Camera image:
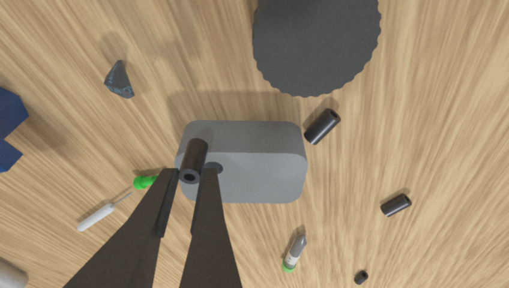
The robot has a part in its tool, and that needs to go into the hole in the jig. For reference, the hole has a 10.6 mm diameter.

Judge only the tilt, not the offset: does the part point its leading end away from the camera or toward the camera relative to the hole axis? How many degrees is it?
0 degrees

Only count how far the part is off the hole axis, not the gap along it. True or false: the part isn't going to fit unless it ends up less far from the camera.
False

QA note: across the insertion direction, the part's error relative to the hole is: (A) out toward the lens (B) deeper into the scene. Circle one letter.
A

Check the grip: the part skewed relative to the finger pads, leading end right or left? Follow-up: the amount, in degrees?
2 degrees right

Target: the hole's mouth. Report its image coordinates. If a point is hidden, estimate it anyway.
[213, 168]

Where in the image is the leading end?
[198, 145]

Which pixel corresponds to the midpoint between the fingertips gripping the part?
[190, 170]

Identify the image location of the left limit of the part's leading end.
[187, 143]

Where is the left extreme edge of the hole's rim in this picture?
[203, 166]

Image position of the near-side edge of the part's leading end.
[199, 138]

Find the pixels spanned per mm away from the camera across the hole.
1.2

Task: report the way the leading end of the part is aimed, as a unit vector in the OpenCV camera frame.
[0.03, -0.68, 0.74]

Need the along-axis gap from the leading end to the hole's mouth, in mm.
0

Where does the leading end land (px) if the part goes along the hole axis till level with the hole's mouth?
[198, 145]

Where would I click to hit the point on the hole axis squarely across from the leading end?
[213, 168]

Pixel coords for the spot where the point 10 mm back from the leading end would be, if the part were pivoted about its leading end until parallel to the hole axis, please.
[194, 160]
